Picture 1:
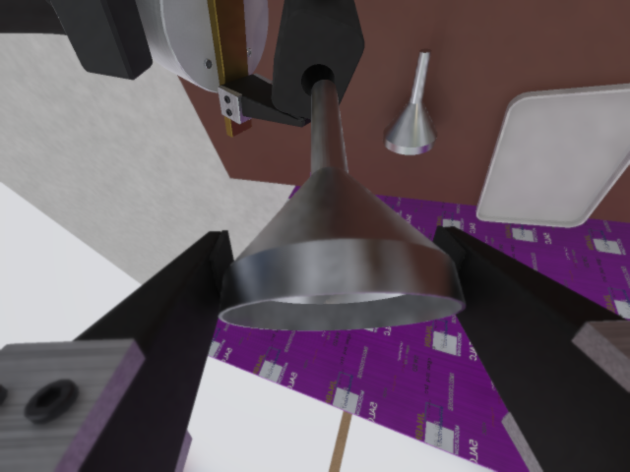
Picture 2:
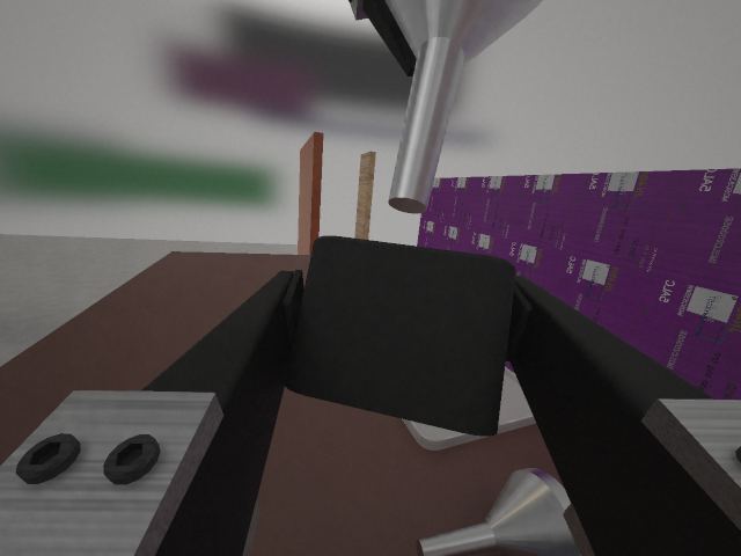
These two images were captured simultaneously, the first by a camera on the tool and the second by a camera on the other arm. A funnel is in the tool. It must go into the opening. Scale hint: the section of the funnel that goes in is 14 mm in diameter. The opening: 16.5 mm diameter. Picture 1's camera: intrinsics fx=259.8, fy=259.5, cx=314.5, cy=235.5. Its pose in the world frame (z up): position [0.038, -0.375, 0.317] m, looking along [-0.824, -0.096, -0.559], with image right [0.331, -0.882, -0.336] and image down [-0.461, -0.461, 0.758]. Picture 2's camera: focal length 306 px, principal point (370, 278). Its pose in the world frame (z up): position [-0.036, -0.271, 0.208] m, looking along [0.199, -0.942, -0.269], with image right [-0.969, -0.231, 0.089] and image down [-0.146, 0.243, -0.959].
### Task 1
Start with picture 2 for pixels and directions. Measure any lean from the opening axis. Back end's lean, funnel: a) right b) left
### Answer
a

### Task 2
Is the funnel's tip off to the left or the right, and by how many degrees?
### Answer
The left, 3°

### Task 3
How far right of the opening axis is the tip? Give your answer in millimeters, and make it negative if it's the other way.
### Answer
-6

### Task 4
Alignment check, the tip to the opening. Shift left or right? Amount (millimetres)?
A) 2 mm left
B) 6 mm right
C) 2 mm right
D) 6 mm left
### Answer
B
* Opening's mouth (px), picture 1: (318, 82)
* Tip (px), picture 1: (324, 91)
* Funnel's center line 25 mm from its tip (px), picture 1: (326, 133)
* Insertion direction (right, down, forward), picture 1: [-0.04, -0.88, 0.48]
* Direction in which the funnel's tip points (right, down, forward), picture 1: [-0.03, -0.90, 0.43]
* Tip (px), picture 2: (407, 205)
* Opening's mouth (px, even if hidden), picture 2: (418, 264)
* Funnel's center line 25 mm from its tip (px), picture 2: (425, 125)
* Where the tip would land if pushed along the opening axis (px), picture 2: (398, 261)
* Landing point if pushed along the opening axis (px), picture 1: (322, 70)
